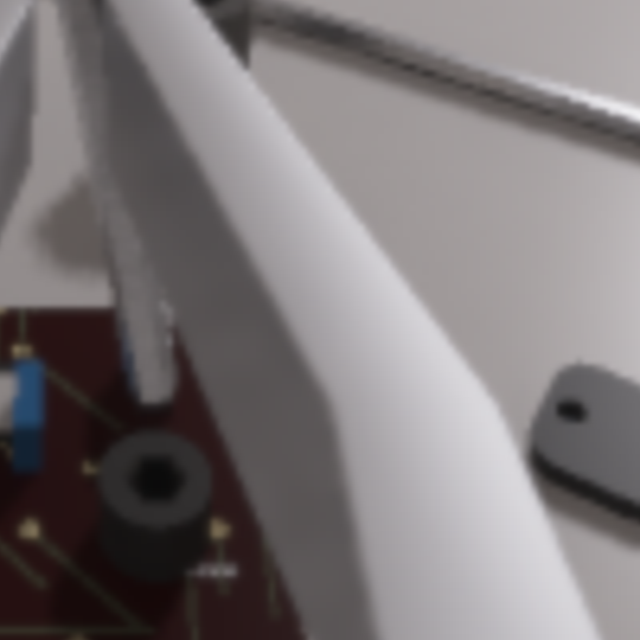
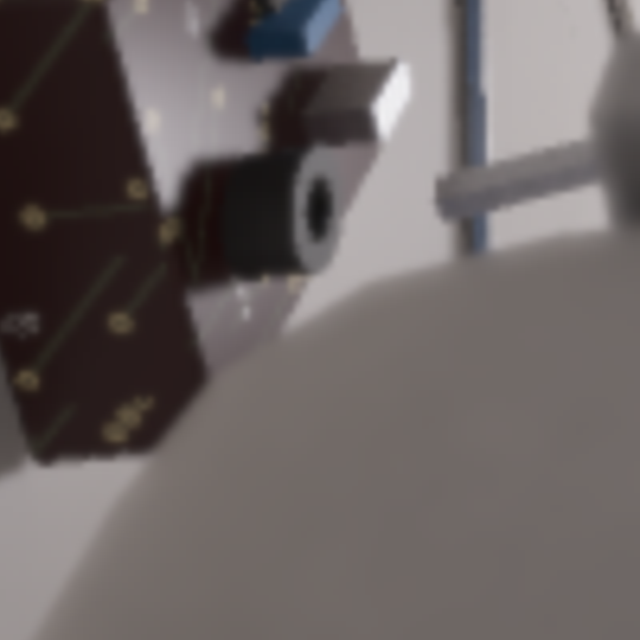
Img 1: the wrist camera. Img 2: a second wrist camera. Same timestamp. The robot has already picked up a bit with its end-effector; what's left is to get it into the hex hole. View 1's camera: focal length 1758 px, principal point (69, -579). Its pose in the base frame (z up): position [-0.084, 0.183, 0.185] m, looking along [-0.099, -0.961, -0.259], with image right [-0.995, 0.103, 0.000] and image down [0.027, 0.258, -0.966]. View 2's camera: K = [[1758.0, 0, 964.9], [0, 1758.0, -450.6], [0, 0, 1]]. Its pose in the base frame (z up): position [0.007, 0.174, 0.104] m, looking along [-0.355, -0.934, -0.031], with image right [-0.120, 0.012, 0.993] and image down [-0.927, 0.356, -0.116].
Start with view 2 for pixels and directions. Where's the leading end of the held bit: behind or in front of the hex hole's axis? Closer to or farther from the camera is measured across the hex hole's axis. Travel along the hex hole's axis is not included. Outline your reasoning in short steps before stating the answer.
View 2: tip at (442, 199), hex hole at (319, 208)
View 1: tip at (154, 387), hex hole at (155, 477)
Let g be the gap along the axis, d the offset away from view 2's camera, and s the offset downward in view 2
s ≈ 0.4 mm
In view 2 it looks 11.5 mm out along the axis: 0.92 g + 0.39 d = 11.5
In view 1 it looks -0.3 mm across the axis (right is positive): 0.5 d + 0.87 s = -0.3
Solving: g = 13.0 mm, d = -1.3 mm
Answer: in front
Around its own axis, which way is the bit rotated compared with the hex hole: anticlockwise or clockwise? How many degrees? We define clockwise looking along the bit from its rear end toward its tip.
Hard to tell from this view: probably between 20° clockwise and 16° anticlockwise. I'd look again from closer, or from another side.
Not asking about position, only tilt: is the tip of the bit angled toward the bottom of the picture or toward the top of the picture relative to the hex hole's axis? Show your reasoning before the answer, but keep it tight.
Tip at (442, 199)
10 mm back along its center line: (537, 174)
If it were straight, that would be at (542, 189)
The difference has a component of 14.5 px toward the top of the picture
At about 10.68 px/mm, that's 14.5 / 10.68 = 1.4 mm
Its rear end leans asin(1.4 / 10) = 8° that way, so its tip points toward the bottom of the picture
Answer: down
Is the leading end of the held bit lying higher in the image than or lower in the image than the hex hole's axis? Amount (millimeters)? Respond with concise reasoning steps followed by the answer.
Tip at (442, 199), hex hole at (319, 208)
Gap along the axis ≈ 13.0 mm
Pushed straight in, it lands at (313, 213)
Its miss has a component of 3.9 px toward the bottom of the picture
Scale that way ≈ 10.63 px/mm
Offset = 3.9 / 10.63 = 0.4 mm
Answer: 0.4 mm lower
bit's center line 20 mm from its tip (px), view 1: (124, 228)
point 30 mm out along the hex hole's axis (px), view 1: (159, 242)
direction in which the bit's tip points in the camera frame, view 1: [0.16, 0.95, 0.26]
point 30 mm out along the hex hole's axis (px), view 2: (614, 177)
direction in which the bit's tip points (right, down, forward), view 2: [-0.96, 0.27, 0.08]
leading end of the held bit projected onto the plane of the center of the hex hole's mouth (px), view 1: (152, 488)
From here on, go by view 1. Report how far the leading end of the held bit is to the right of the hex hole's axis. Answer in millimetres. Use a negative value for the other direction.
-0.3
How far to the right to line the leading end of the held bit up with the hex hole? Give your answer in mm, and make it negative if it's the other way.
0.3
